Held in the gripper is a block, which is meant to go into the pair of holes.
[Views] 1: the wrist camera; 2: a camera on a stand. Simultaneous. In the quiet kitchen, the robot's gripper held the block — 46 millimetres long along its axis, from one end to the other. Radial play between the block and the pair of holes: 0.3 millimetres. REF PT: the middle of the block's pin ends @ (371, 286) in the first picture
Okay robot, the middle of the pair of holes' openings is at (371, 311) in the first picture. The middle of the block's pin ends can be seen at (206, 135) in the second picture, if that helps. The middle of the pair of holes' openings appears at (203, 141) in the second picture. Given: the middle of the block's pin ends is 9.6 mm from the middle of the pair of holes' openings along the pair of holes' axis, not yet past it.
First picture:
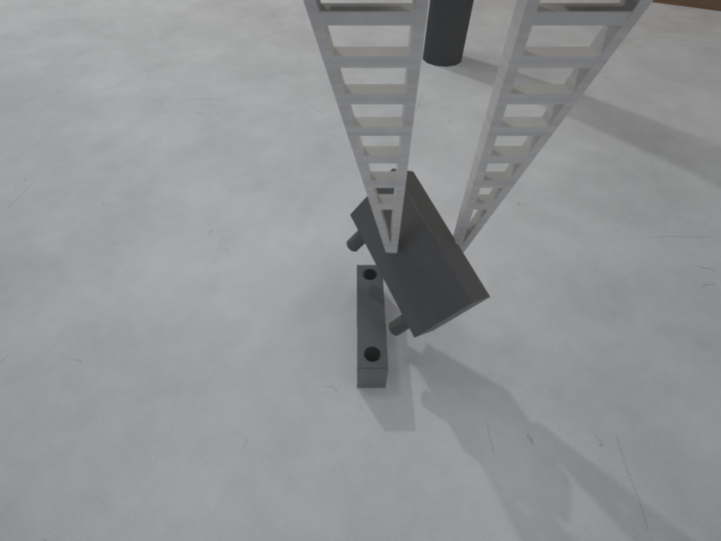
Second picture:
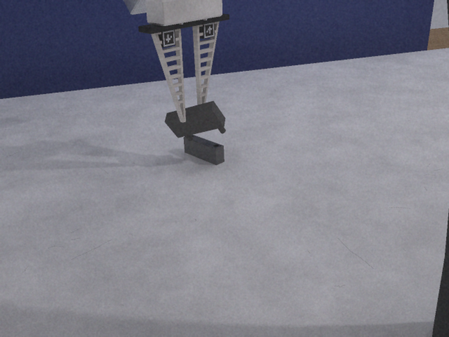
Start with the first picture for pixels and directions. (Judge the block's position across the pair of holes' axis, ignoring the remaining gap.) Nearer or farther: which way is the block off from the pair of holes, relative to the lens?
Farther

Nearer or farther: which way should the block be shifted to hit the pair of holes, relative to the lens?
Nearer

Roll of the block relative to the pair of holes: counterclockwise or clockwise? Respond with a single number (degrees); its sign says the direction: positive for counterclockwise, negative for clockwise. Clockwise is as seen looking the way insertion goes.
+31

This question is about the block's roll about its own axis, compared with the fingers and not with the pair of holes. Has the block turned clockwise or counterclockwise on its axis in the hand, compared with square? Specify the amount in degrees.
counterclockwise, 31°

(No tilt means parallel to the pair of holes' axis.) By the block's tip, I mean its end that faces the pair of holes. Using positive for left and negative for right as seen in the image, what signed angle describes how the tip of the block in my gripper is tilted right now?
35°

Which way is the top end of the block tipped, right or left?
It's tipped right.
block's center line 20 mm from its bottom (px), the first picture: (398, 264)
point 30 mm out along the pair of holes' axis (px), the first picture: (373, 271)
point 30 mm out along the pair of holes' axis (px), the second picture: (201, 118)
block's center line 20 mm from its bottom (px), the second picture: (199, 125)
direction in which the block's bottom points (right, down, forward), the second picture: [0.44, 0.57, 0.69]
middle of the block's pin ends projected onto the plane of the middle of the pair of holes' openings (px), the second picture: (207, 142)
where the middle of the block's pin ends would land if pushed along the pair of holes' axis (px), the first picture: (371, 298)
